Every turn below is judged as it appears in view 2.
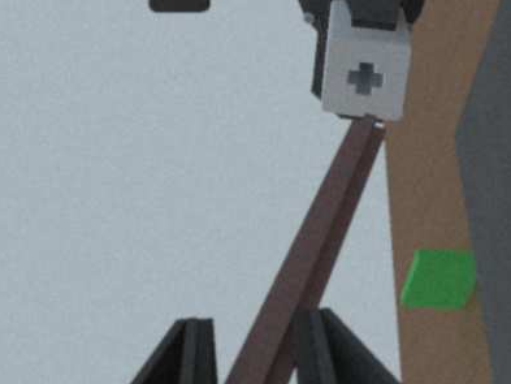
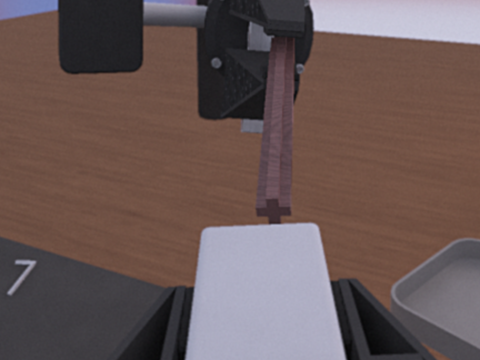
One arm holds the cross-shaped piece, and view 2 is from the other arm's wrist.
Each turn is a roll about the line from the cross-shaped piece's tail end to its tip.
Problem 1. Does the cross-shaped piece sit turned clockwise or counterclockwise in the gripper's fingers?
counterclockwise

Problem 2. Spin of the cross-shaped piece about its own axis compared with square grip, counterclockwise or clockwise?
counterclockwise
